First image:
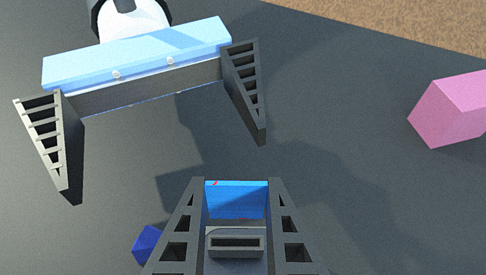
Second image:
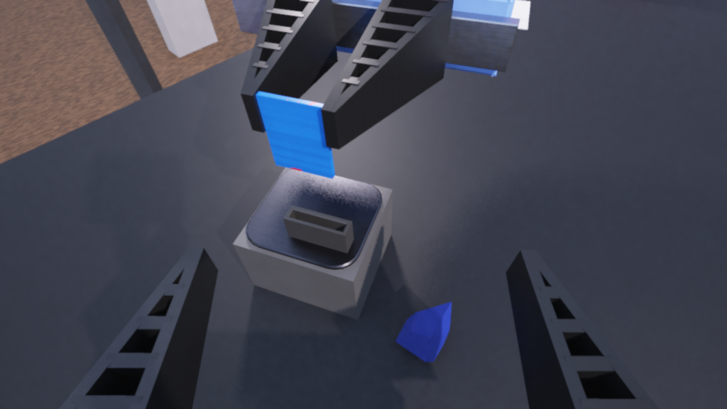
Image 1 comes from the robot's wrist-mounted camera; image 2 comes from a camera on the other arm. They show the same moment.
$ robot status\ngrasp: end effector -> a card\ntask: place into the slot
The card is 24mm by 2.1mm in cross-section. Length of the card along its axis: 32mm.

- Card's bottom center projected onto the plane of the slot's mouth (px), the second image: (316, 221)
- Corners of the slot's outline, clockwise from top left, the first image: (211, 238), (260, 238), (260, 246), (211, 246)
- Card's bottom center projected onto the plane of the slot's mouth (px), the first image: (235, 240)
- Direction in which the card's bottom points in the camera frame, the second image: [0.04, 0.64, 0.77]
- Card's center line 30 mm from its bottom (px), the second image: (291, 104)
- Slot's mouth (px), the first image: (235, 242)
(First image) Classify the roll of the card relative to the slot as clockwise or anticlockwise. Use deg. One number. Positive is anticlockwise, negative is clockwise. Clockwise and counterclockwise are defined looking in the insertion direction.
0
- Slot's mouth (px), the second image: (317, 219)
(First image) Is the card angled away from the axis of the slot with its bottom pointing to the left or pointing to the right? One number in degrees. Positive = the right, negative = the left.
0
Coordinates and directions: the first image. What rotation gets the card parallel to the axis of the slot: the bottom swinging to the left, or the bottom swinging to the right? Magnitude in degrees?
0 deg
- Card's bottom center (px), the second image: (305, 170)
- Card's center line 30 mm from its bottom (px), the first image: (236, 185)
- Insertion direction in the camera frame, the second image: [0.04, 0.64, 0.77]
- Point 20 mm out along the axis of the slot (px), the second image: (310, 189)
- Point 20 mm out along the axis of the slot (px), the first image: (235, 228)
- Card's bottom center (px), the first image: (236, 216)
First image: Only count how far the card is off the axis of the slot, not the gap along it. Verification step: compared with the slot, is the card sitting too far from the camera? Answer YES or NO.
YES
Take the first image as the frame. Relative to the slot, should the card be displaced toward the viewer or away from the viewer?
Toward the viewer
